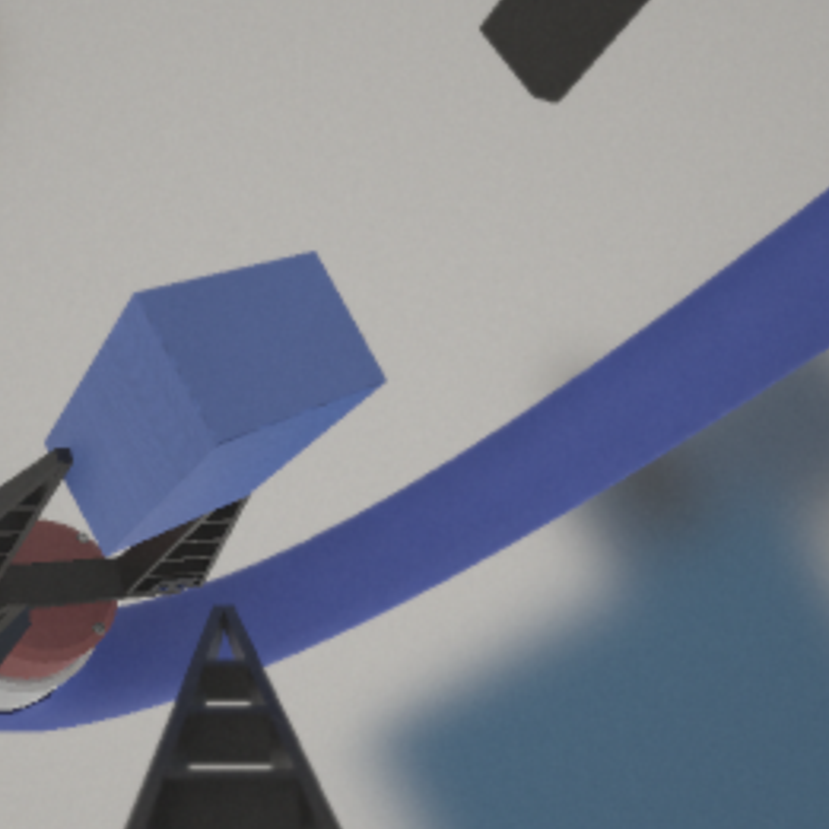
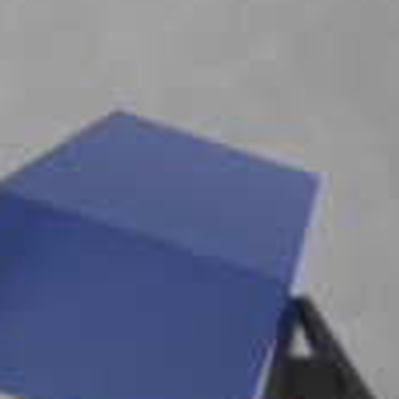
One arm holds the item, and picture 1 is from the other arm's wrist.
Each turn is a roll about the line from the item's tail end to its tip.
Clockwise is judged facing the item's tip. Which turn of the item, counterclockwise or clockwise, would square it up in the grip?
clockwise

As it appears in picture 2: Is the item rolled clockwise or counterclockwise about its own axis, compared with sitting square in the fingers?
clockwise

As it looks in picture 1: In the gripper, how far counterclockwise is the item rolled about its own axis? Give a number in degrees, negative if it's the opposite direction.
+19
